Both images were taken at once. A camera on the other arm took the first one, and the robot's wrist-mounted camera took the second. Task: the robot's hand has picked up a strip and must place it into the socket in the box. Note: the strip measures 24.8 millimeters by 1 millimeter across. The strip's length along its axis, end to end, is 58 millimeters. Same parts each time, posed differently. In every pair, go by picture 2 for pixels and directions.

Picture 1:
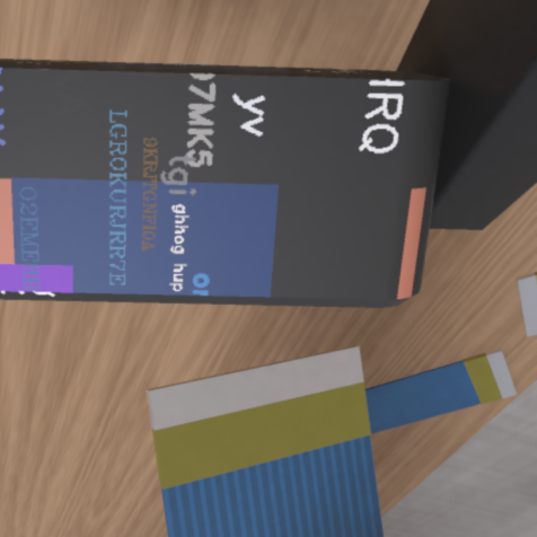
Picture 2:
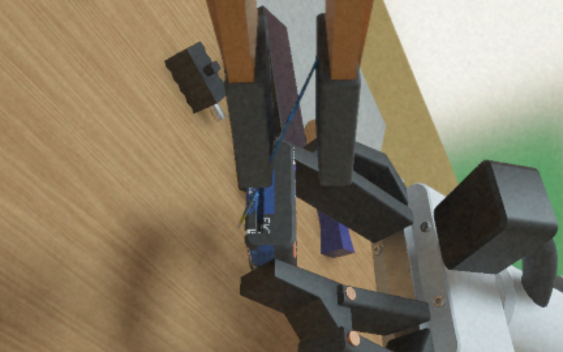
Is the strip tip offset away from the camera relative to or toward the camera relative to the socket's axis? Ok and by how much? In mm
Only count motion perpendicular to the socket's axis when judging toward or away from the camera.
toward, 5 mm

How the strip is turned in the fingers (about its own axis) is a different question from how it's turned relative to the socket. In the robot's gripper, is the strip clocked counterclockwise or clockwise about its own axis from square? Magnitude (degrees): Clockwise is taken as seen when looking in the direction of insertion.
clockwise, 21°

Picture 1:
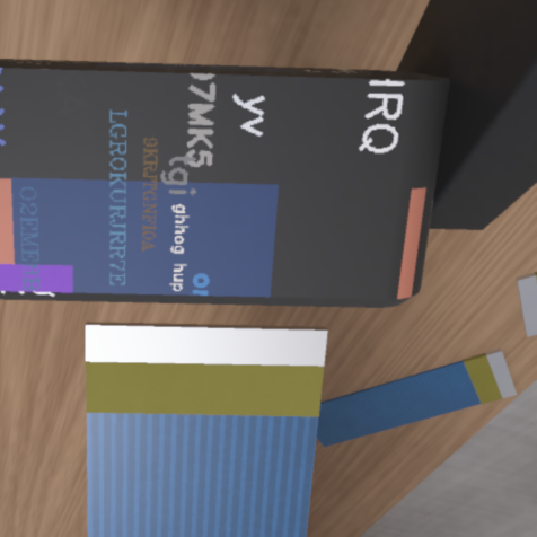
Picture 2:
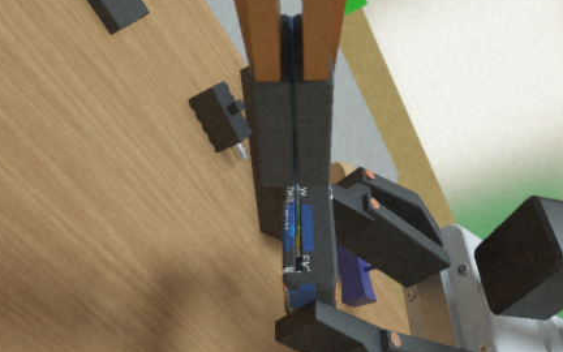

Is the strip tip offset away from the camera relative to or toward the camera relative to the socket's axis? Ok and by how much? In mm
0 mm

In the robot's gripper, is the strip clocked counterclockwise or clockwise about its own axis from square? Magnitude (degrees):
0°

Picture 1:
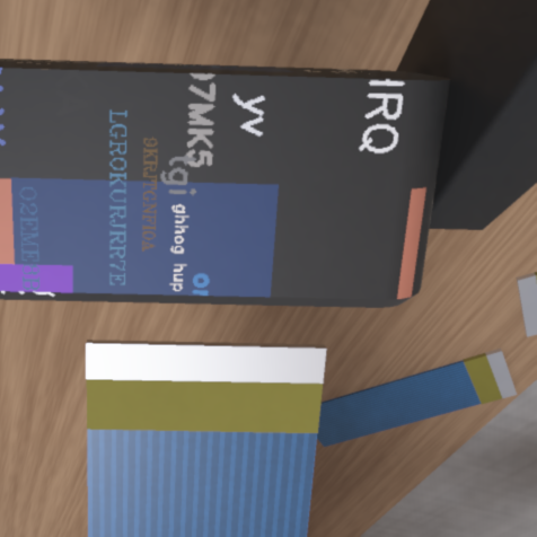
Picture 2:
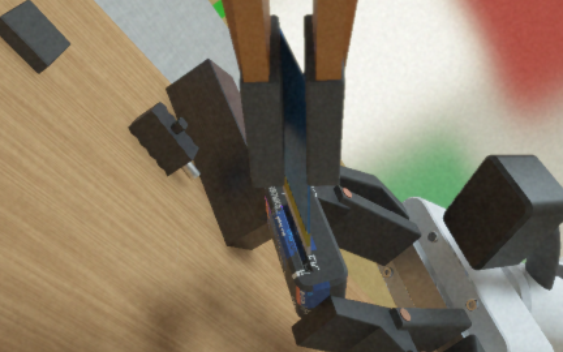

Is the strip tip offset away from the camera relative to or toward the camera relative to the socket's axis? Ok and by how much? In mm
0 mm

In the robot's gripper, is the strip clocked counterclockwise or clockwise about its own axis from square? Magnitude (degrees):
counterclockwise, 16°

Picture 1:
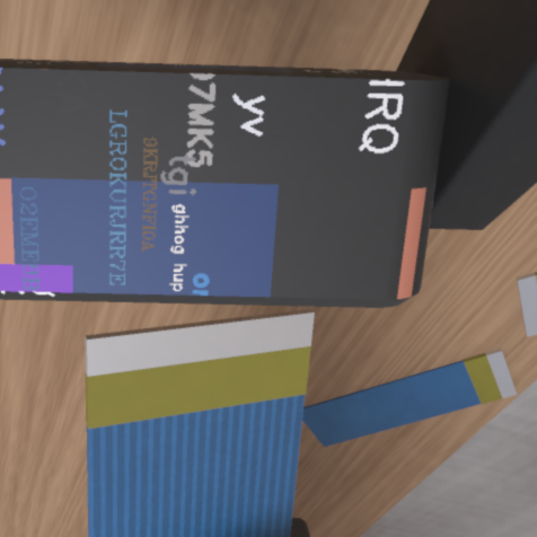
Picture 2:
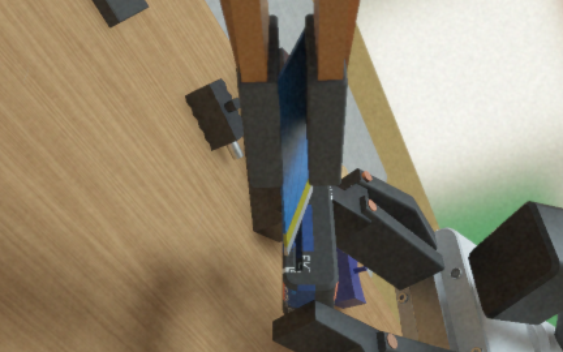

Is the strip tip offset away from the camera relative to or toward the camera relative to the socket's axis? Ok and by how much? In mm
0 mm

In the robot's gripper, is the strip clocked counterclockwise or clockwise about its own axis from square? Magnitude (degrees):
clockwise, 18°
